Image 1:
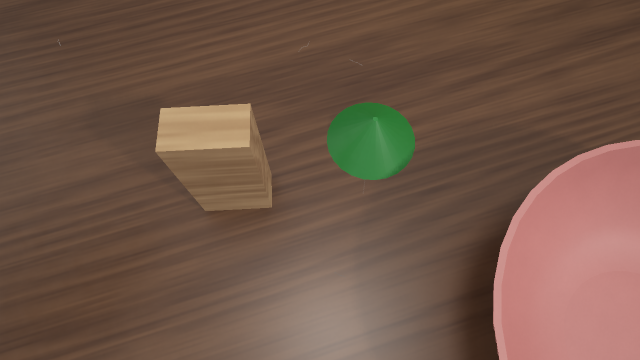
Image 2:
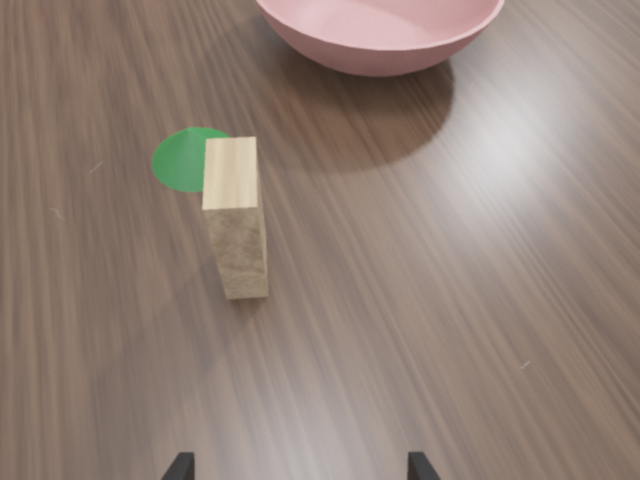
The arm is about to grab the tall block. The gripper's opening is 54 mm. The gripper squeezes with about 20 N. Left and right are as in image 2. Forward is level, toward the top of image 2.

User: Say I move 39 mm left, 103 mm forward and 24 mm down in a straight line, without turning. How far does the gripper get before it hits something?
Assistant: All the way
